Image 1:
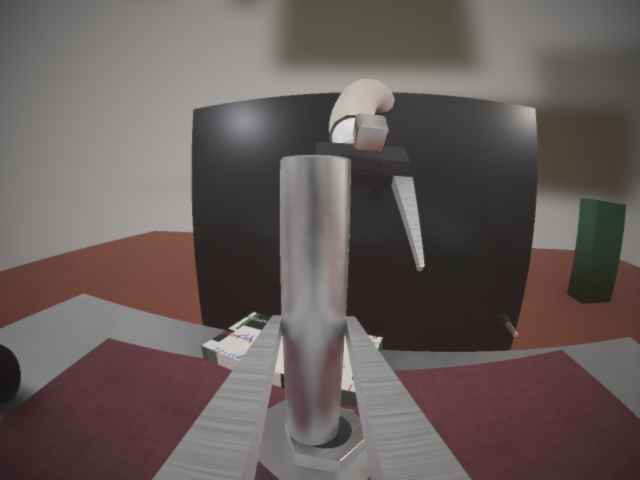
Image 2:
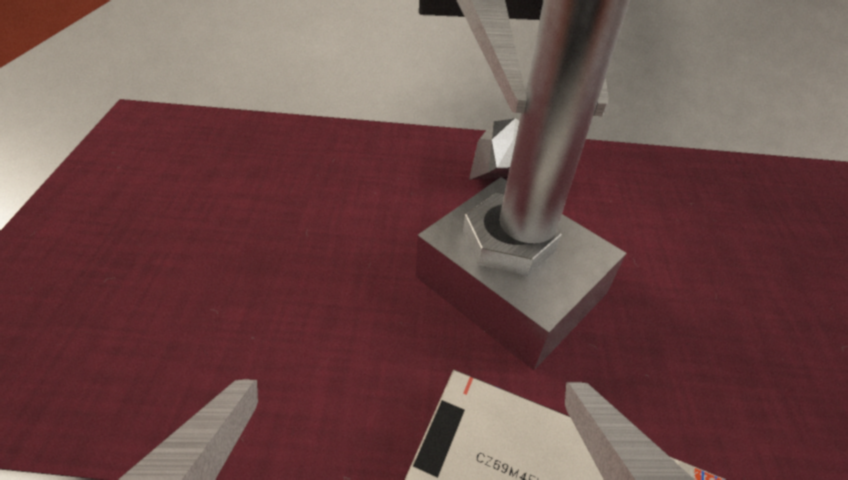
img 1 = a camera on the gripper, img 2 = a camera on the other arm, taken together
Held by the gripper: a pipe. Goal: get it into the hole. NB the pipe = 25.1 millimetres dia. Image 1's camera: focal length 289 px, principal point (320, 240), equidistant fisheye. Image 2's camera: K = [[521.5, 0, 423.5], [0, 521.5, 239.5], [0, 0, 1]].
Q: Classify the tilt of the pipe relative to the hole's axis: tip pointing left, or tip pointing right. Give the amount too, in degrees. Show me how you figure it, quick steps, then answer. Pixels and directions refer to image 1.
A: Tip at (312, 426)
50 mm back along its center line: (313, 344)
If it were straight, that would be at (312, 344)
The difference has a component of 0.8 px right
At about 2.44 px/mm, that's 0.8 / 2.44 = 0.3 mm
Its rear end leans asin(0.3 / 50) = 0° that way
Answer: 0°
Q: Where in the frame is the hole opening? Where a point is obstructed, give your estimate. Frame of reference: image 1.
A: (325, 429)
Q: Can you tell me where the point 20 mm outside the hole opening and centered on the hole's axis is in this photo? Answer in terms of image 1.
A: (326, 401)
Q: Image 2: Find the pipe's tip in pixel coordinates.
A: (528, 222)
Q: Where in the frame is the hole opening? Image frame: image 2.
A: (512, 223)
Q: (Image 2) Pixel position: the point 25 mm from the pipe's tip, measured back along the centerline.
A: (539, 178)
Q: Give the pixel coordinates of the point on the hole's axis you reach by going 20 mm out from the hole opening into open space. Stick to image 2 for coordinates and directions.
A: (521, 189)
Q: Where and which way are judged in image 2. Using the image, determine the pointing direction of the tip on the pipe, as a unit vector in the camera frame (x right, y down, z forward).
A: [-0.04, 0.69, 0.72]
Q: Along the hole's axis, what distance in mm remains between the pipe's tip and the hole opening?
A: 1.7 mm
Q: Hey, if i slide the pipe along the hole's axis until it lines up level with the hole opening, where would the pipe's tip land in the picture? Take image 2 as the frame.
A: (527, 225)
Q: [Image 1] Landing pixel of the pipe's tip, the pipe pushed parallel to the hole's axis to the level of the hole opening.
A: (312, 428)
